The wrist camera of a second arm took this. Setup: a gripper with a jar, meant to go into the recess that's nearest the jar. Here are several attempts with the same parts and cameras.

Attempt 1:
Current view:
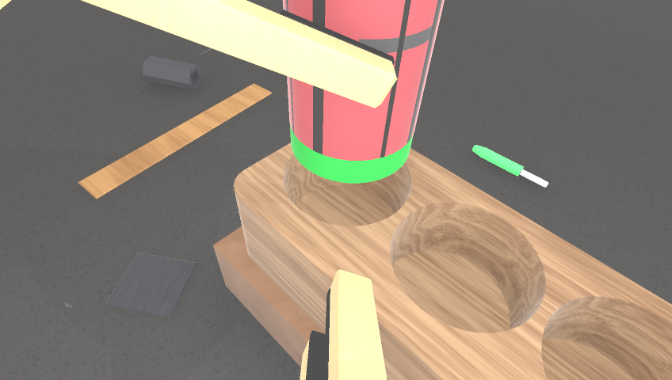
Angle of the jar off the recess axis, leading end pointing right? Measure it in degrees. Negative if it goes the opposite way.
0.0
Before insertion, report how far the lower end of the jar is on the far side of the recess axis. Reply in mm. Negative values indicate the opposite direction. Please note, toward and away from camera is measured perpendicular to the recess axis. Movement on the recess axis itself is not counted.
0.0
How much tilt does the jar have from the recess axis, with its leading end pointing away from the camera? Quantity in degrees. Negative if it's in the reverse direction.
0.0
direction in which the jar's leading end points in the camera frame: [-0.04, 0.69, 0.73]

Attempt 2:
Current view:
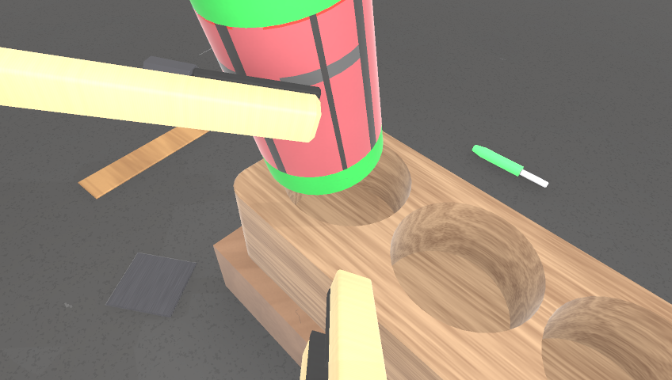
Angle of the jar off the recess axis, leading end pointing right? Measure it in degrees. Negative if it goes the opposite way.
10.3
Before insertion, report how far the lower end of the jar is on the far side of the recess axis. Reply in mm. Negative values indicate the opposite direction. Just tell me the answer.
-1.4
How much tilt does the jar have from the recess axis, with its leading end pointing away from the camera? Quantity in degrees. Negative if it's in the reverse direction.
8.7
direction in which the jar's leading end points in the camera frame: [0.15, 0.57, 0.81]

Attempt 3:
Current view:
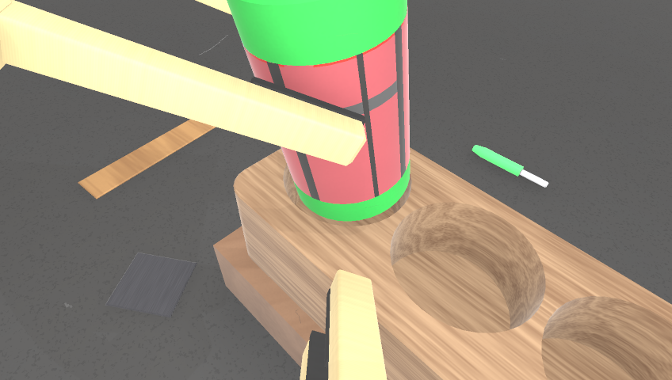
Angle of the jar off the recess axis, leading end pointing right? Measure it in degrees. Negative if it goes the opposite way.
10.6
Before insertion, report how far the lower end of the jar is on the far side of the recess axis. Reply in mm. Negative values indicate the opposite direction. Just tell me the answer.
-4.6
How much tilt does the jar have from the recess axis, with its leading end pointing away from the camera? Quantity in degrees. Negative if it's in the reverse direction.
5.4
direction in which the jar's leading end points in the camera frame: [0.15, 0.62, 0.77]

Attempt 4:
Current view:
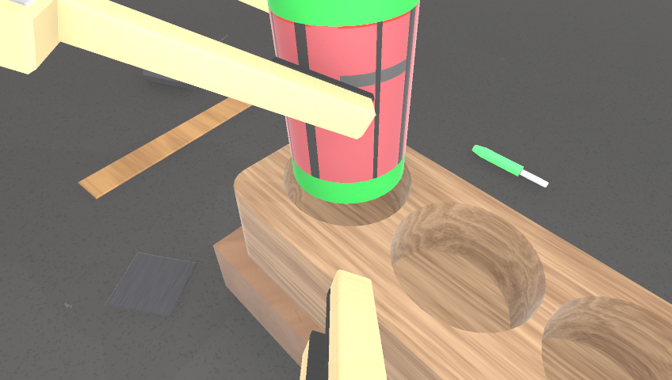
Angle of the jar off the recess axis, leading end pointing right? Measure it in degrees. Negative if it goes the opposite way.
4.9
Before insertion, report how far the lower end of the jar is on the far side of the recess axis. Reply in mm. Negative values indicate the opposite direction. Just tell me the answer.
1.9
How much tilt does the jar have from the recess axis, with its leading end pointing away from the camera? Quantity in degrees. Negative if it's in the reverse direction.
-2.8
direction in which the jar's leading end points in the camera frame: [0.04, 0.73, 0.69]

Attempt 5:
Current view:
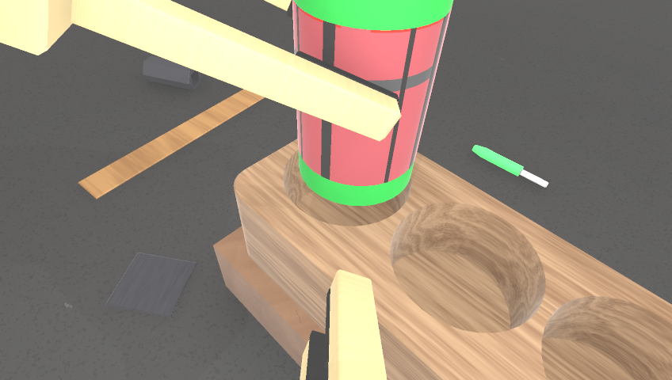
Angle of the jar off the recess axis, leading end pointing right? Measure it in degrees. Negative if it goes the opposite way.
0.1
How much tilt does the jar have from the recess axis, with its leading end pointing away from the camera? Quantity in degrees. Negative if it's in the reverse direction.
-0.4
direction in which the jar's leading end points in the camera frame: [-0.04, 0.69, 0.72]
